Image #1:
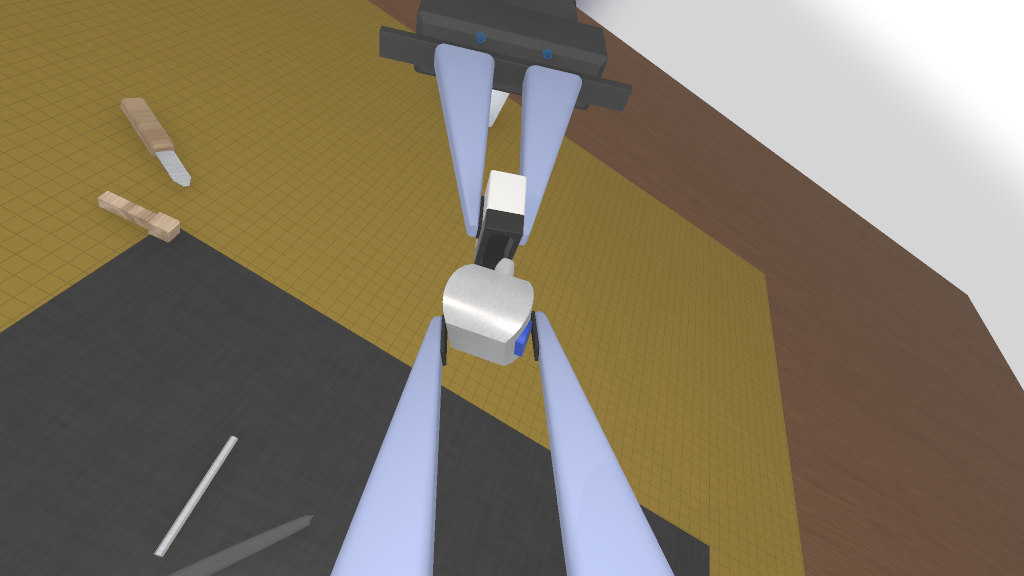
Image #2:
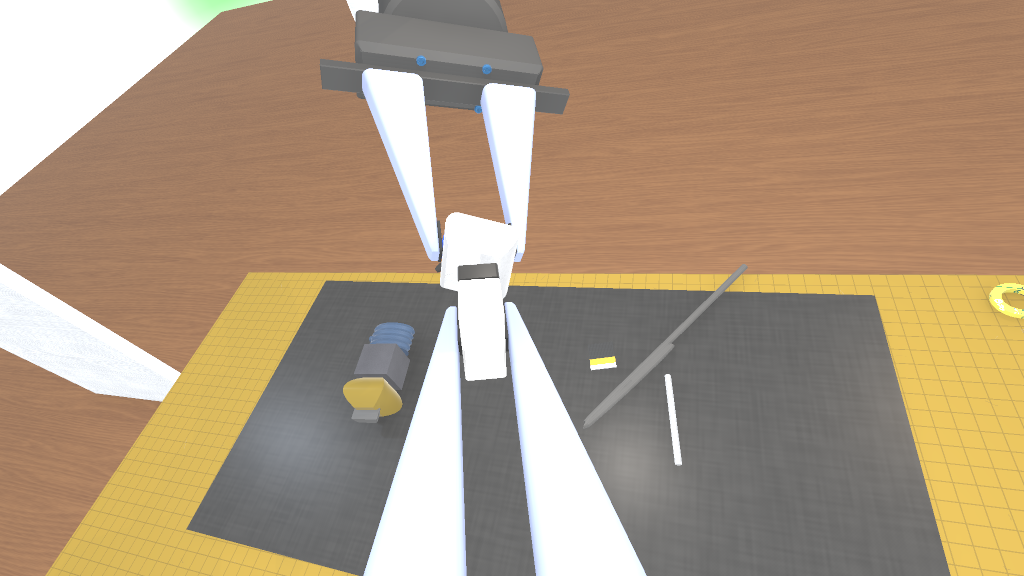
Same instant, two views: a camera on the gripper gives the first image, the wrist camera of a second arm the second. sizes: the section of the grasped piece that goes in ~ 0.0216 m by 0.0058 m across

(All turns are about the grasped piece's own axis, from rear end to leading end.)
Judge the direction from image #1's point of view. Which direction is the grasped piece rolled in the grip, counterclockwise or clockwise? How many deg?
0.7° clockwise
